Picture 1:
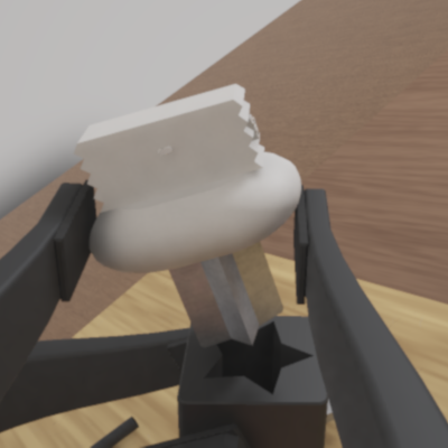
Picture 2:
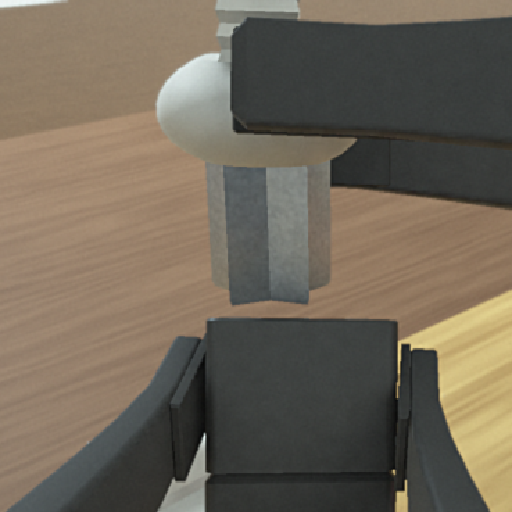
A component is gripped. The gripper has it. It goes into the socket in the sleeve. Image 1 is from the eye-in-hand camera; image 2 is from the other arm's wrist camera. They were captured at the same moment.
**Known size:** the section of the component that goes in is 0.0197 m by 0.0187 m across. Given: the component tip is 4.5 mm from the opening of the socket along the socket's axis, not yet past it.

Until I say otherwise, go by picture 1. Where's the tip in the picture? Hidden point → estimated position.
(240, 322)
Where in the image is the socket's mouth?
(255, 355)
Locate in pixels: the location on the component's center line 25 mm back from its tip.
(203, 228)
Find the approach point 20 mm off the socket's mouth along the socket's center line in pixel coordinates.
(256, 278)
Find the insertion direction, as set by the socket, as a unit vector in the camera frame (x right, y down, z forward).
[-0.05, 0.90, 0.43]
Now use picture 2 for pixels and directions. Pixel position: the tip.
(271, 290)
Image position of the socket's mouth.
(304, 318)
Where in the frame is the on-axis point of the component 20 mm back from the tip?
(267, 168)
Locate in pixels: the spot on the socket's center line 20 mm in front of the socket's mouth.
(305, 200)
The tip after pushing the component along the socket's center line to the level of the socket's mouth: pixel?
(271, 318)
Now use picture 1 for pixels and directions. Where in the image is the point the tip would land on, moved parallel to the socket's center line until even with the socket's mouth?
(240, 339)
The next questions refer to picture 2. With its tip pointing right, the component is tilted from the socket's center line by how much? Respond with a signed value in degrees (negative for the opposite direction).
1.9
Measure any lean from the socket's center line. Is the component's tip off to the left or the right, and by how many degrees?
The right, 1.9°
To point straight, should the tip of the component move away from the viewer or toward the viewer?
toward
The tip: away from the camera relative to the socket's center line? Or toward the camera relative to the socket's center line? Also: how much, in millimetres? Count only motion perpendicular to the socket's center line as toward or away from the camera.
Toward, 3.4 mm
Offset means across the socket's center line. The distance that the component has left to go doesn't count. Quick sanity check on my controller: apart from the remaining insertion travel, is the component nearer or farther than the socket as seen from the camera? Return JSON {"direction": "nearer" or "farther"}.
{"direction": "nearer"}
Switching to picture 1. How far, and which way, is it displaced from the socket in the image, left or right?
3.4 mm left
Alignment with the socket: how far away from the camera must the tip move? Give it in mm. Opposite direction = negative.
-5.5
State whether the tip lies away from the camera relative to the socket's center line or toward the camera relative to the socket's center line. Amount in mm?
Away, 5.5 mm
